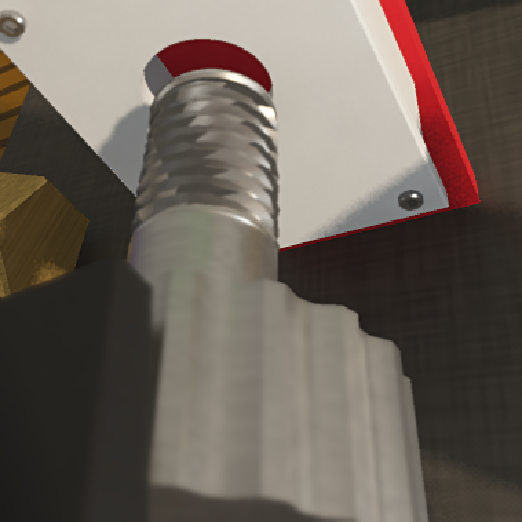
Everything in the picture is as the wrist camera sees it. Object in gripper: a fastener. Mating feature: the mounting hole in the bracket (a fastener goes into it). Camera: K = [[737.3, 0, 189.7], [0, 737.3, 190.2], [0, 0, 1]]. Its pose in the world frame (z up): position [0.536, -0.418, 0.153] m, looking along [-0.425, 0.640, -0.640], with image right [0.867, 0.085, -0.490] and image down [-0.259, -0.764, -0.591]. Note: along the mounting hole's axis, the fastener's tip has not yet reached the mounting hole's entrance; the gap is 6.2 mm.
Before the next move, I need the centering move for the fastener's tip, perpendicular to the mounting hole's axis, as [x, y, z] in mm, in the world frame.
[-1.9, 0.0, 0.0]
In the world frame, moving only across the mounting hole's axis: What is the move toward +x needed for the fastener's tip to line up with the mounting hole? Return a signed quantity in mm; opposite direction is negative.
-1.9
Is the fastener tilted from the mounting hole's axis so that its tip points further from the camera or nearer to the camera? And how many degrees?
Further, 1°
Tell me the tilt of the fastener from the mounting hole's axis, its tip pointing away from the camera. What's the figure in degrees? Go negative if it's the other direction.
1
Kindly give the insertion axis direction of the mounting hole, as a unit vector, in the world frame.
[0.00, 1.00, 0.00]
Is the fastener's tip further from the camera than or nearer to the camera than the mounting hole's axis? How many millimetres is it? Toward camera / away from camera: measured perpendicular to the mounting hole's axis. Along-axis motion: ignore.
Nearer, 1.0 mm
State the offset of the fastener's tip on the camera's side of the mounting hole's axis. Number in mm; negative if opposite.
1.0
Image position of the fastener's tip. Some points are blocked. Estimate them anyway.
(214, 115)
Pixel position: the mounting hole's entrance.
(206, 91)
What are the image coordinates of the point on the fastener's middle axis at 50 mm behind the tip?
(189, 429)
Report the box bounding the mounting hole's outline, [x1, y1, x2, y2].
[140, 38, 273, 138]
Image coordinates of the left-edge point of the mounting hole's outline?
(140, 85)
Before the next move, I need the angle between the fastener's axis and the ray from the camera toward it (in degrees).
44°
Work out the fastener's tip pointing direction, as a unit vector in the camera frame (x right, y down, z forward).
[0.08, -0.76, 0.65]
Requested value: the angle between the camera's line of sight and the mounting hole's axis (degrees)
42°
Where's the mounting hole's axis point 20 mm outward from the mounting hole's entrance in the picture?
(196, 186)
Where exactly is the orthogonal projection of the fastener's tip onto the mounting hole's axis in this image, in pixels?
(203, 118)
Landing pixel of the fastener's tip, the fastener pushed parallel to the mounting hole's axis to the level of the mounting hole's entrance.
(216, 87)
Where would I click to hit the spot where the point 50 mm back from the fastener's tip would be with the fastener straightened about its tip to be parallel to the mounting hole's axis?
(184, 431)
